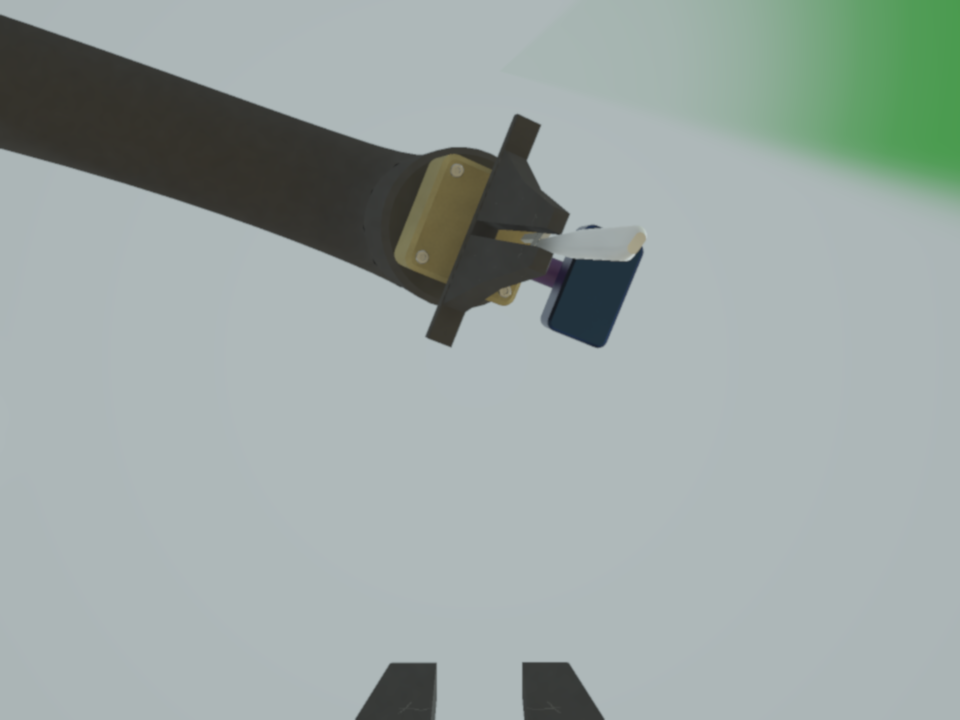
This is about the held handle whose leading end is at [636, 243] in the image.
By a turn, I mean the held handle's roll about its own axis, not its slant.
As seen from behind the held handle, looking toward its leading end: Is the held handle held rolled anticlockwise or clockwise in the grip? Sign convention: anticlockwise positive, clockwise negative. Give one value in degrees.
15
